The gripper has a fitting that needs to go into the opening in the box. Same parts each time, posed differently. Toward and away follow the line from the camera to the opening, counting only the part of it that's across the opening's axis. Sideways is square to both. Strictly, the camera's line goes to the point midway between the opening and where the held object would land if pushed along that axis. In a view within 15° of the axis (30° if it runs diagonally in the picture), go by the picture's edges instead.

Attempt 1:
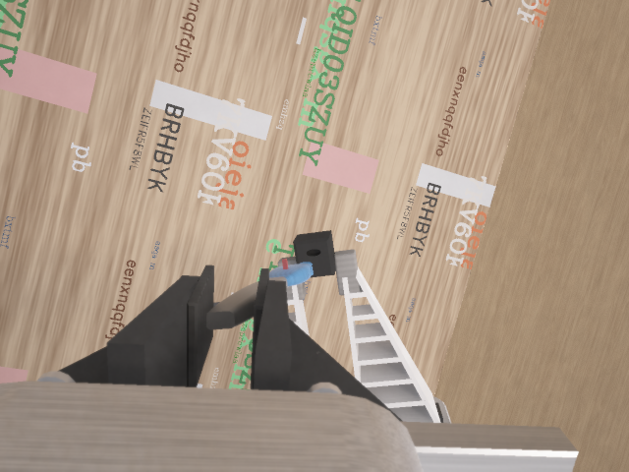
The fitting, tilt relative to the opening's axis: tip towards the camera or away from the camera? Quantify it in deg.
away, 3°
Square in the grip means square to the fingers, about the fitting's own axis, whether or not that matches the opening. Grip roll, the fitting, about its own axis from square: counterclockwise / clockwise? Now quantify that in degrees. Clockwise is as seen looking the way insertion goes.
counterclockwise, 12°
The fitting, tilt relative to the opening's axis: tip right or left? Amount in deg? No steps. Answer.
right, 10°
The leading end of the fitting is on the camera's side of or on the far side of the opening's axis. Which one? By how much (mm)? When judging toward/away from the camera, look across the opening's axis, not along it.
camera's side, 2 mm
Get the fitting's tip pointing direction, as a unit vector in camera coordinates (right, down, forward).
[0.23, -0.10, 0.97]
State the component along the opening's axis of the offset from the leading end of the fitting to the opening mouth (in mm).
27 mm

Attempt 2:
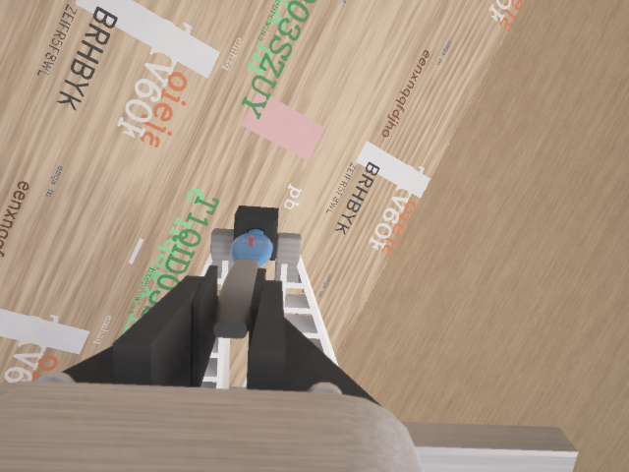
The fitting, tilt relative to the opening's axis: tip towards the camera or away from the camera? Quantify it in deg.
0°
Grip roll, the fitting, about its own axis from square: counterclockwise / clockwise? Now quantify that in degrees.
0°
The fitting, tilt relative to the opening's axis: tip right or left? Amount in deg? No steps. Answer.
0°
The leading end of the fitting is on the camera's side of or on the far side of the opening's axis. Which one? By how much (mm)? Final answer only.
0 mm
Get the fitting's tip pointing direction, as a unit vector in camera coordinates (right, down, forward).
[-0.05, -0.30, 0.95]
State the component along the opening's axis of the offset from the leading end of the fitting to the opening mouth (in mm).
0 mm

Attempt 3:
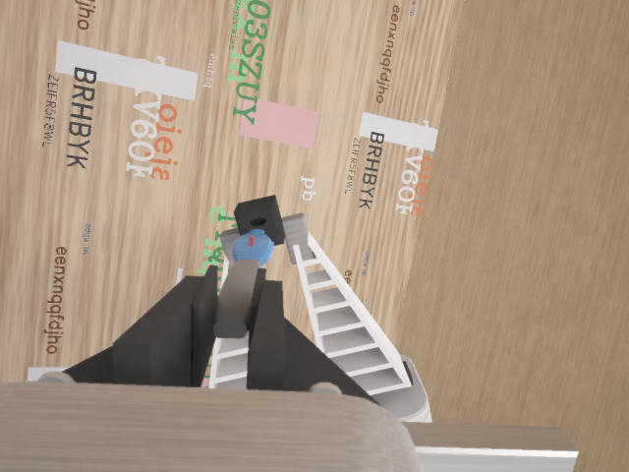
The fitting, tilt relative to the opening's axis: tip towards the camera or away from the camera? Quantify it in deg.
0°
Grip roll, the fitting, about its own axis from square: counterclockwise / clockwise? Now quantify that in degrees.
counterclockwise, 3°
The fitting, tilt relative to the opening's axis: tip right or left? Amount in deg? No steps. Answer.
0°
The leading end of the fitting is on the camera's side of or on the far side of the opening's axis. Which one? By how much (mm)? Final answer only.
far side, 1 mm
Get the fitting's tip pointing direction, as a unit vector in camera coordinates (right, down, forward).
[-0.04, -0.30, 0.95]
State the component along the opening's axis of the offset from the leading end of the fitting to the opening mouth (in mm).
8 mm

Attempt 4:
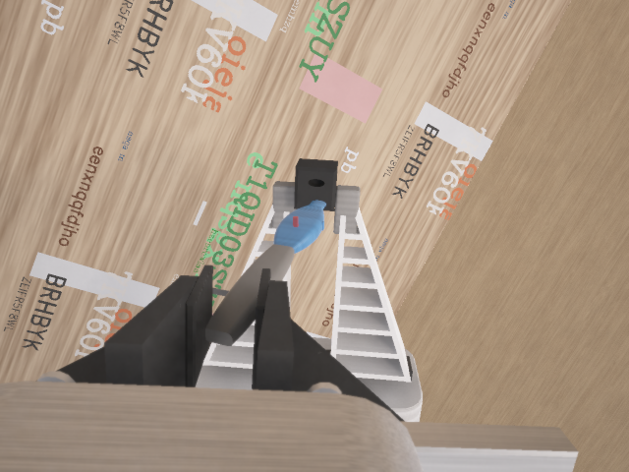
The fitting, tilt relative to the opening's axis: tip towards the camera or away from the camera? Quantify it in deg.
towards, 11°
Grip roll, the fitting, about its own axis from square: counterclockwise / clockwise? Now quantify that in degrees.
counterclockwise, 7°
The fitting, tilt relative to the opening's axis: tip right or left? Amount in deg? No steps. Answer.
right, 12°
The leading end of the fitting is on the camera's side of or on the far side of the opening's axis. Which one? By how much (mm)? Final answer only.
far side, 3 mm
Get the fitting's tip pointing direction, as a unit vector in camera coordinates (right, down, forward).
[0.31, -0.46, 0.83]
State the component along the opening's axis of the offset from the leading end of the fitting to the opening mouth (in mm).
15 mm

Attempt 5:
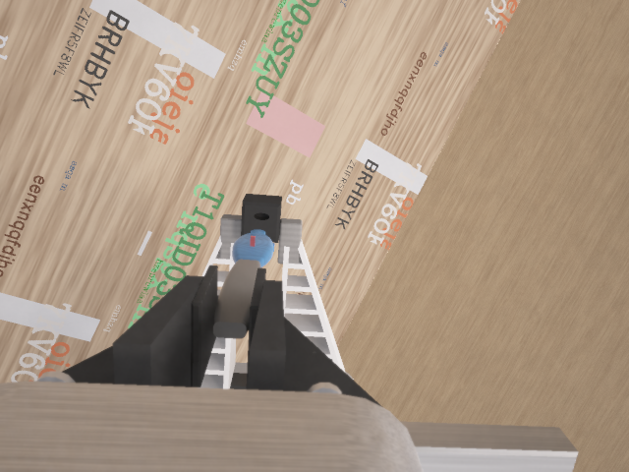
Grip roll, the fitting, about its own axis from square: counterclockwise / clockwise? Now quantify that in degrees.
0°
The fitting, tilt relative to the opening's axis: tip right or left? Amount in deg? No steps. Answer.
0°
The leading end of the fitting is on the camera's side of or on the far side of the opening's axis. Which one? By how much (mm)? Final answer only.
0 mm
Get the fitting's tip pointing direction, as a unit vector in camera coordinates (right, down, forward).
[-0.04, -0.30, 0.95]
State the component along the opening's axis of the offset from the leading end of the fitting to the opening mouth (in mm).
21 mm

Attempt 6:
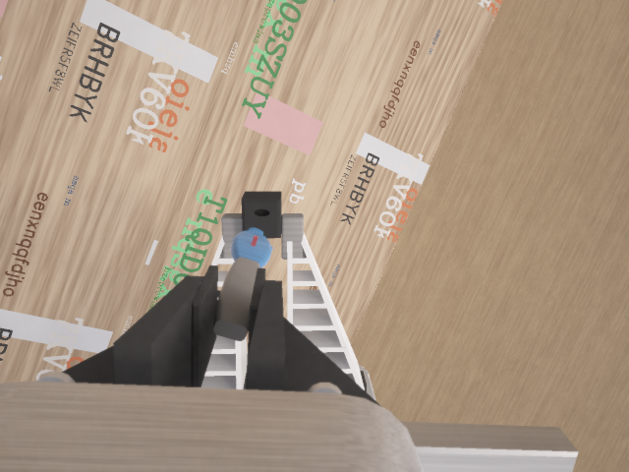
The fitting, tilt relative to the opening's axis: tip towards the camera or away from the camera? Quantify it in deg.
towards, 1°
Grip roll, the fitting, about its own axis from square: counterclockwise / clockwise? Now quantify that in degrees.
clockwise, 15°
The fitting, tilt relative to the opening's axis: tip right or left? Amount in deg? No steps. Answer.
0°
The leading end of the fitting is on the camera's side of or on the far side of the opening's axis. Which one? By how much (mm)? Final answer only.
far side, 2 mm
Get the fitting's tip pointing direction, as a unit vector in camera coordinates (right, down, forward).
[-0.05, -0.30, 0.95]
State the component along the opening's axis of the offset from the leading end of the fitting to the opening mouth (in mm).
20 mm

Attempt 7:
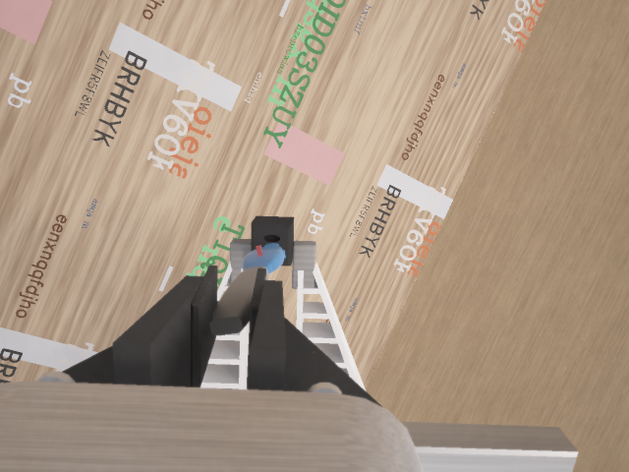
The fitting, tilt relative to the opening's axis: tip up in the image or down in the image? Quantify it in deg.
down, 1°
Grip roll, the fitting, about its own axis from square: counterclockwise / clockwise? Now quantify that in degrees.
counterclockwise, 14°
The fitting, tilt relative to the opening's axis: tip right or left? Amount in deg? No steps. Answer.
right, 2°
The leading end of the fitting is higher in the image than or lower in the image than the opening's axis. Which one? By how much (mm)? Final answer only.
lower, 1 mm
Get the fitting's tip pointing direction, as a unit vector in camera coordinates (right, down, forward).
[0.04, -0.21, 0.98]
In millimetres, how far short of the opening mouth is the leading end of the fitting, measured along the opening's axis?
Unclear when looking along the axis: about 5 to 24 mm. A side view would settle it.
